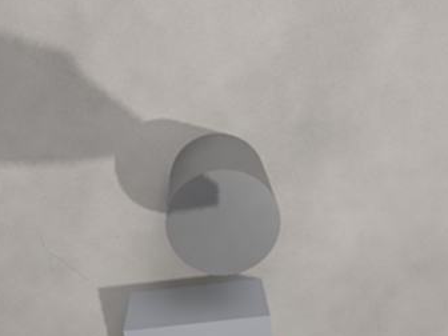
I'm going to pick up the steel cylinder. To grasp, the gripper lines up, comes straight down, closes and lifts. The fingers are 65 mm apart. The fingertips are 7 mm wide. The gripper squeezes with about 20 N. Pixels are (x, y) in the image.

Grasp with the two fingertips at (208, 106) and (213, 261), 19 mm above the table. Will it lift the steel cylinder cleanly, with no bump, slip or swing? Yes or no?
Yes
